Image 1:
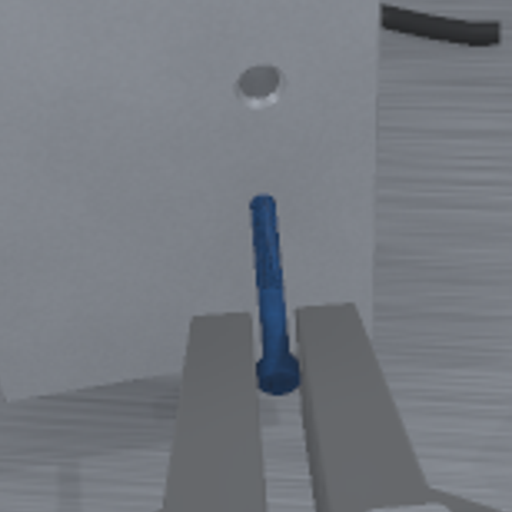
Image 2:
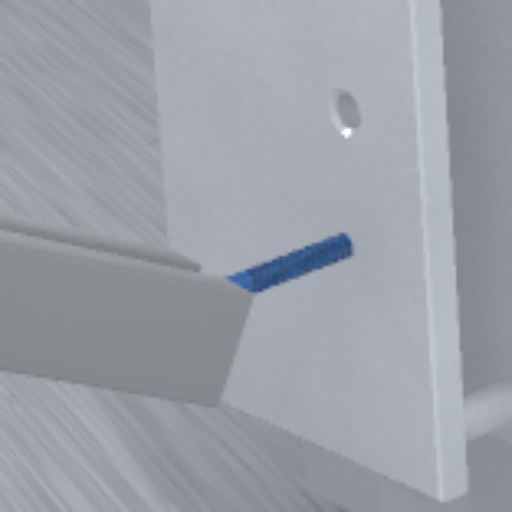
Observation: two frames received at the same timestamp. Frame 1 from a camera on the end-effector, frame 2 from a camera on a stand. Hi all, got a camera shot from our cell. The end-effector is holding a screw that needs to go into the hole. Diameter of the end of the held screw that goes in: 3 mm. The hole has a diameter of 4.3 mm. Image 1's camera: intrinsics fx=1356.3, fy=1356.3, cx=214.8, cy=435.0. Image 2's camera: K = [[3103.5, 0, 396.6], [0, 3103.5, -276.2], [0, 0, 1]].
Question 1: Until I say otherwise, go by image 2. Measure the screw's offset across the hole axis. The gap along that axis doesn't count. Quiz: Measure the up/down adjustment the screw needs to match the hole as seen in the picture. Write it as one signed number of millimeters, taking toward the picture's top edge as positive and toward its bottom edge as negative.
+14 mm
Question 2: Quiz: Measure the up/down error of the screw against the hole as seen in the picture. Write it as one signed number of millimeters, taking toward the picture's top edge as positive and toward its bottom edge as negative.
-14 mm
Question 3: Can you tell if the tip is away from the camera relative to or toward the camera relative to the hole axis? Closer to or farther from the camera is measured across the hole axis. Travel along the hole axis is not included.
away
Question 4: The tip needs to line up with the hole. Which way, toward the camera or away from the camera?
toward
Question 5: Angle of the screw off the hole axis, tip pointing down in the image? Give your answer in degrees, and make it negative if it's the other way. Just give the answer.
0
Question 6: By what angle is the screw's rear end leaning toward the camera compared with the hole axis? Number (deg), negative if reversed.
-7
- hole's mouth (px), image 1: (260, 86)
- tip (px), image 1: (262, 202)
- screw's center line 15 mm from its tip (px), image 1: (271, 304)
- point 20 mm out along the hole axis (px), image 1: (297, 217)
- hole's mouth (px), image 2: (344, 112)
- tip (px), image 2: (346, 244)
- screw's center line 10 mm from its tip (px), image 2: (274, 272)
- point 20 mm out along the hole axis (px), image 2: (207, 160)
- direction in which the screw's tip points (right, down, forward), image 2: [0.81, -0.23, 0.54]
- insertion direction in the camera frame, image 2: [0.75, -0.18, 0.64]
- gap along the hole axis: 0 mm
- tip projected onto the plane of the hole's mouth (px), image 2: (348, 243)
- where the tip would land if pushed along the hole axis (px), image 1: (261, 200)
